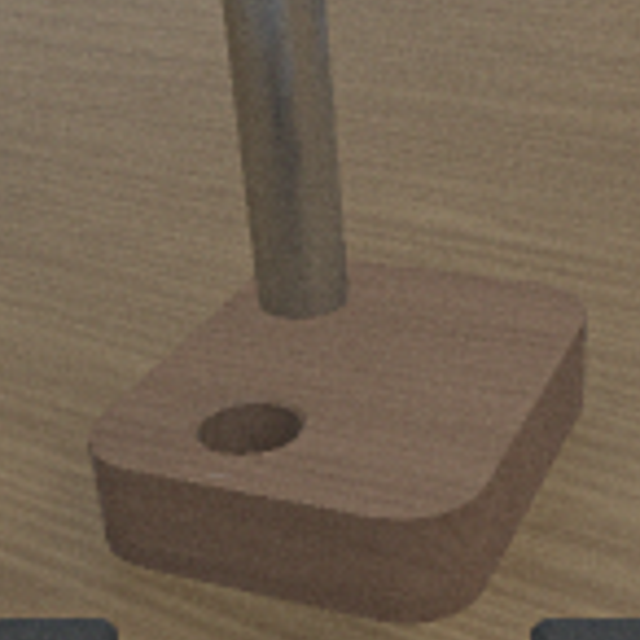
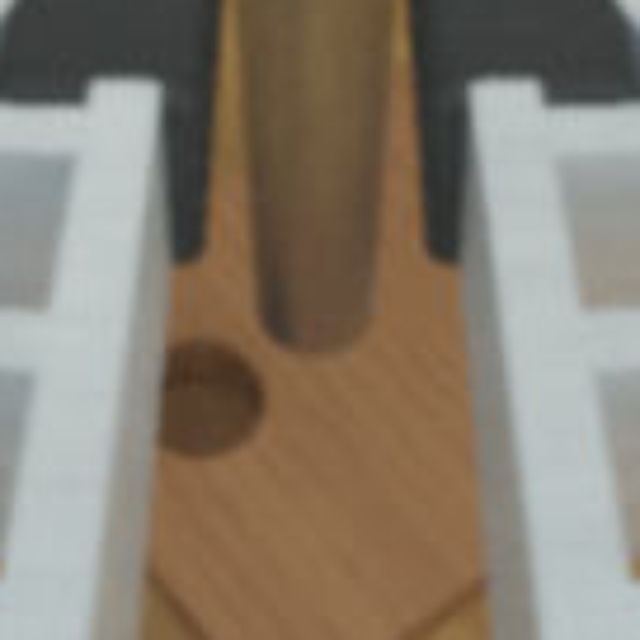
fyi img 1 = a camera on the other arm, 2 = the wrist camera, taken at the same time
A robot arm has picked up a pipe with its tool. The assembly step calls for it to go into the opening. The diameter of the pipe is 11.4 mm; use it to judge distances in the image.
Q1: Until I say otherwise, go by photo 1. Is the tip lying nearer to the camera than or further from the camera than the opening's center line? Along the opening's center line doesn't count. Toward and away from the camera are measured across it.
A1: Further
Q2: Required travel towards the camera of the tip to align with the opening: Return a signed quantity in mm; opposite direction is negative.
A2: 10
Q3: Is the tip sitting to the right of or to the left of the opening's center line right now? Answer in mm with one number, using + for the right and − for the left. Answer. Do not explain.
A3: 8
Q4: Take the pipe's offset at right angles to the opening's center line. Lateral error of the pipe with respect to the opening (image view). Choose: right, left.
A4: Right
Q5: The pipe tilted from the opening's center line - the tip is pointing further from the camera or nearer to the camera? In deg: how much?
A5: Further, 0.6°
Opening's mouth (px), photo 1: [249, 424]
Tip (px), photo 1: [303, 298]
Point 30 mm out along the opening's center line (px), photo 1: [224, 192]
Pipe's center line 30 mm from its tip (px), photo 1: [279, 57]
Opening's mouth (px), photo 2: [197, 394]
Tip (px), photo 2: [315, 302]
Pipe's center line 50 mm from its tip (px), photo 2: [315, 14]
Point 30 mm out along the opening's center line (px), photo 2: [184, 270]
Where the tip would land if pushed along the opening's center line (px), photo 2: [312, 348]
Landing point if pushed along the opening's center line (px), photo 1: [310, 381]
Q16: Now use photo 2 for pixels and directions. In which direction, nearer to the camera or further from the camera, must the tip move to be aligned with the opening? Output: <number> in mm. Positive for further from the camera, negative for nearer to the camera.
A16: -5
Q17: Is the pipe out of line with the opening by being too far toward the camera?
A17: No
